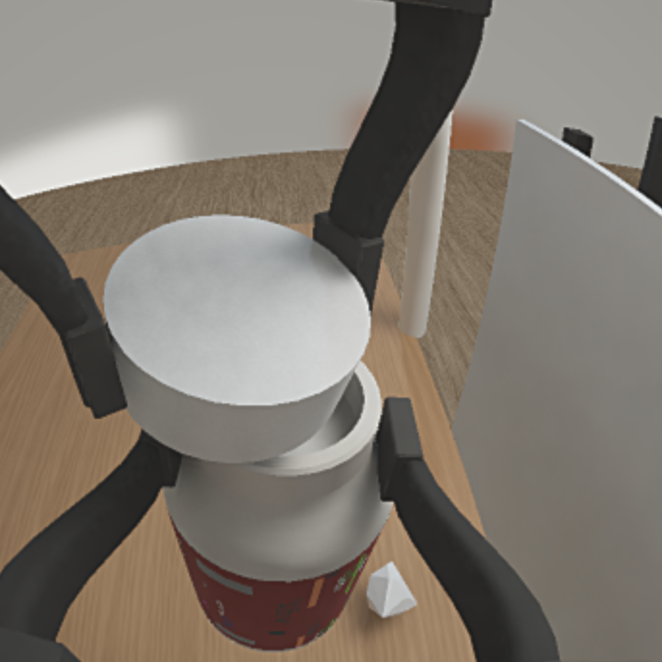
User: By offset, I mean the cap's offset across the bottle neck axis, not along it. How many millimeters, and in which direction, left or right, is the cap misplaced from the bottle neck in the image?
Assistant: 12 mm, left
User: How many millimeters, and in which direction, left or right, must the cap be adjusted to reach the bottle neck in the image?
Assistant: 12 mm, right
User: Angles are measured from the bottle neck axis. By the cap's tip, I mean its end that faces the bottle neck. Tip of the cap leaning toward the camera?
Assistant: No
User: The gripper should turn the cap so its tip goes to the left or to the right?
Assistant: So the tip goes to the right.
